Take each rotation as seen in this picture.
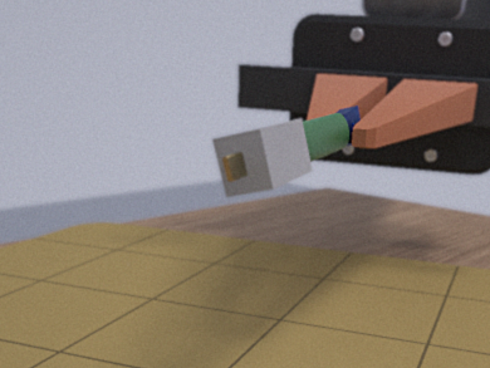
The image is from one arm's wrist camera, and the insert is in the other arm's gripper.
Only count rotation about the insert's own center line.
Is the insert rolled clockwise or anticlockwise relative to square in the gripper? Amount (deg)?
16° anticlockwise
